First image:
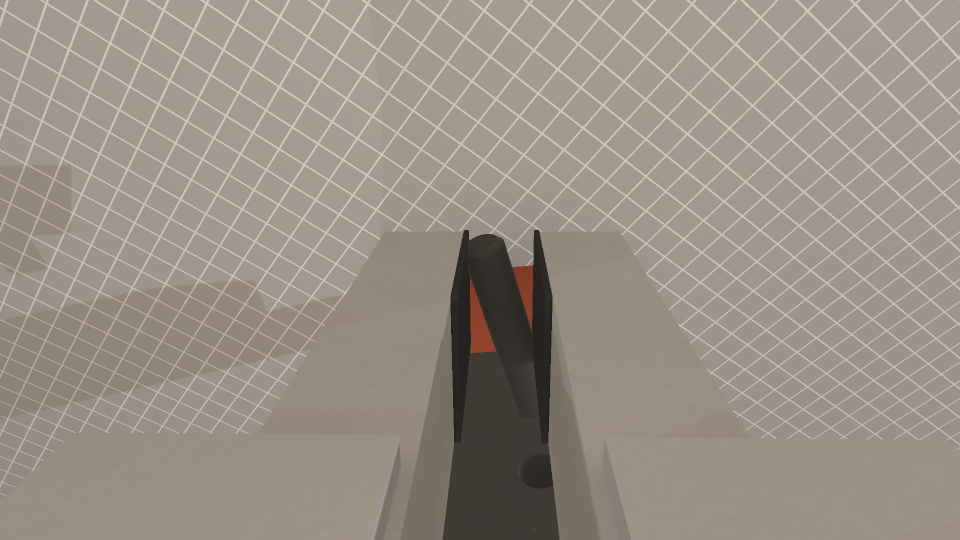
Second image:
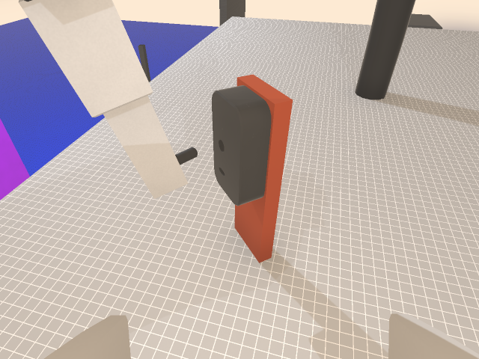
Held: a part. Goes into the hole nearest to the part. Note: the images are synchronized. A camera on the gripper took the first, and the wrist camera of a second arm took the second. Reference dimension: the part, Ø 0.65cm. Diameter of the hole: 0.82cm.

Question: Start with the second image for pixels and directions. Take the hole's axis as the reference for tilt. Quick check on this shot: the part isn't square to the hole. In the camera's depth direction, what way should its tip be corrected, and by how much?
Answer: Toward the camera, 7°
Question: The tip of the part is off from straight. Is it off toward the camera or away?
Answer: away
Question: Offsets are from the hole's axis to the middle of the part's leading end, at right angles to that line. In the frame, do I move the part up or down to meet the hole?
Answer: down
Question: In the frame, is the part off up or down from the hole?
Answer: up
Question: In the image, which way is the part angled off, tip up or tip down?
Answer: Tip up
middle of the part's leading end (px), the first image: (535, 408)
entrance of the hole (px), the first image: (539, 470)
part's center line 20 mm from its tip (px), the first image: (505, 314)
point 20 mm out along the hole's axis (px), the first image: (534, 392)
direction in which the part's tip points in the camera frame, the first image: [0.28, 0.84, 0.47]
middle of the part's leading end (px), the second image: (195, 151)
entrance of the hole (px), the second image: (221, 145)
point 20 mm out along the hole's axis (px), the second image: (191, 153)
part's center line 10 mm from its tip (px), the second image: (181, 158)
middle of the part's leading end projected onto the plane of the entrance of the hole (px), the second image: (221, 144)
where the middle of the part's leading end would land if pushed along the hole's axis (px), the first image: (540, 474)
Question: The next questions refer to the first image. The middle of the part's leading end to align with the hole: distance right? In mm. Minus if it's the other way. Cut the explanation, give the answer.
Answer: 0.0
